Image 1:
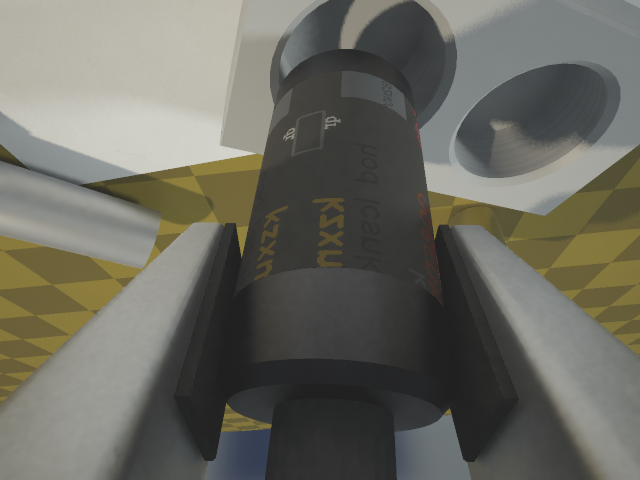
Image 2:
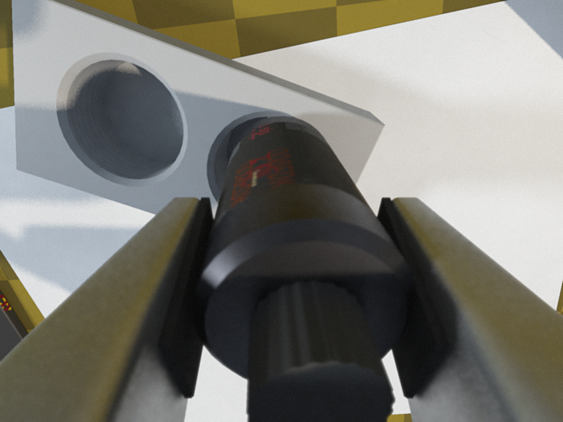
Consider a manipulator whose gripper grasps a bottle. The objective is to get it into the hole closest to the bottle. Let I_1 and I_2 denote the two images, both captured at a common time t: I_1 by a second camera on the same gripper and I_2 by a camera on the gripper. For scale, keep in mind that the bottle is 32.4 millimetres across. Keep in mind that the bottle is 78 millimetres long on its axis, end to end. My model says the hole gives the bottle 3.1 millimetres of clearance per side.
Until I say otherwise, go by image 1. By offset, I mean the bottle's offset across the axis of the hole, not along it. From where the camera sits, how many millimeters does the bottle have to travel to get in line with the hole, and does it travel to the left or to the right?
5.2 mm, to the right

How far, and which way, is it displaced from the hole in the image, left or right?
5.2 mm left

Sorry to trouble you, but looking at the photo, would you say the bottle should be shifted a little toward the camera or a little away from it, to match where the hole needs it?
toward

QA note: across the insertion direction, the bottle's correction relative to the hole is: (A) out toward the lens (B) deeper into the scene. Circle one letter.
A

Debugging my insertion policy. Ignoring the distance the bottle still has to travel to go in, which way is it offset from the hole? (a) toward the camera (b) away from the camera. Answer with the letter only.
b

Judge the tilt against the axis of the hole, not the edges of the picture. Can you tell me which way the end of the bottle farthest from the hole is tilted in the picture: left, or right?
Left

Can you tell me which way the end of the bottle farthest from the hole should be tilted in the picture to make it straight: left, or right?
Right

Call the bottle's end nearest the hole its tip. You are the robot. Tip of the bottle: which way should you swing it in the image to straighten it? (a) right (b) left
b

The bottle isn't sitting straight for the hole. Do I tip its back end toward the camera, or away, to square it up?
Away

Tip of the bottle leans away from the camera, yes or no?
Yes
